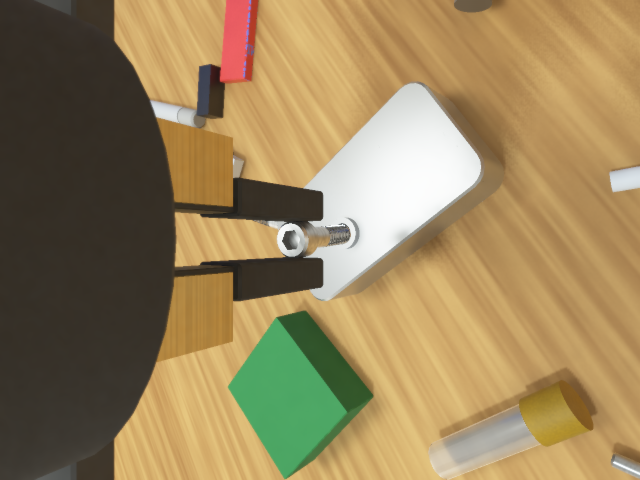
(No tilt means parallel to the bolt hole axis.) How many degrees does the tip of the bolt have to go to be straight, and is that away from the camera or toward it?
8.2°, toward the camera
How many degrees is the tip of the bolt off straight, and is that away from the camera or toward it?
8.2°, away from the camera
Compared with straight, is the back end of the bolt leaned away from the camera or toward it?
Toward the camera
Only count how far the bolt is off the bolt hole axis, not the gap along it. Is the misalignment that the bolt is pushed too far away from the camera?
No
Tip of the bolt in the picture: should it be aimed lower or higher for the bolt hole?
lower
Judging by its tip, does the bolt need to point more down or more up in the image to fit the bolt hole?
down
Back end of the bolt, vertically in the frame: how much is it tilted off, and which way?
2.2°, down
